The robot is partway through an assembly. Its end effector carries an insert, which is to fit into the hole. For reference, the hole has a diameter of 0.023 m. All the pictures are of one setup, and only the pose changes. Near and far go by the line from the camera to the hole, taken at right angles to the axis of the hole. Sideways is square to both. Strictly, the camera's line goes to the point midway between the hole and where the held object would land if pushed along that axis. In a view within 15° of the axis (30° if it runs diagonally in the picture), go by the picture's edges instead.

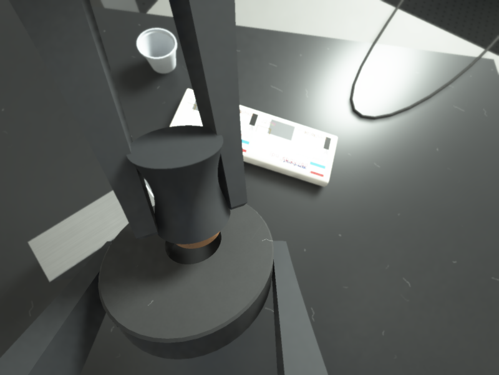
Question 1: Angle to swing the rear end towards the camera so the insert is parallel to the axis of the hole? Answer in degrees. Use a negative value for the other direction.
2
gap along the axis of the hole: 6.9 mm

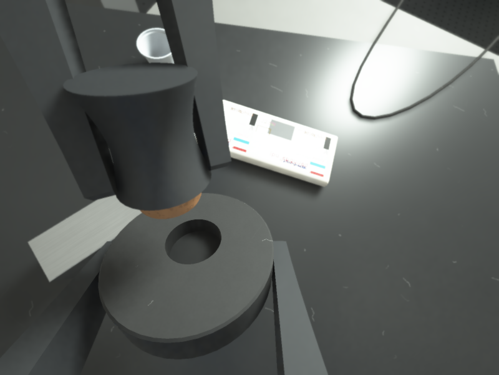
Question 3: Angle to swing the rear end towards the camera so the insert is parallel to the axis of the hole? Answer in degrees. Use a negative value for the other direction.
0
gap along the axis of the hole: 27.5 mm

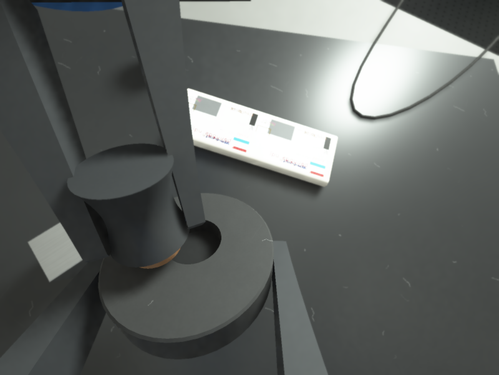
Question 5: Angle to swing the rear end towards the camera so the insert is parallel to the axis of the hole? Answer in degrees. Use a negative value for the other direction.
0
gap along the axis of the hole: 2.7 mm

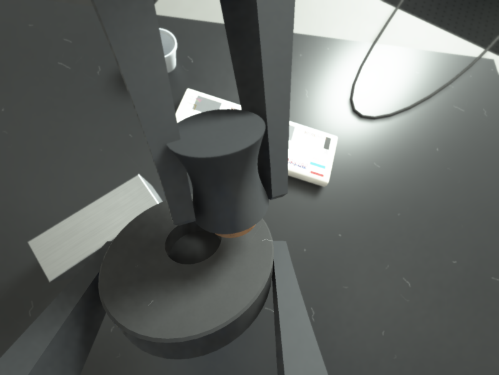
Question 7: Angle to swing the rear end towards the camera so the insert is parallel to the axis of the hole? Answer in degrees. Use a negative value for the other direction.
-1
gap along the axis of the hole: 12.4 mm
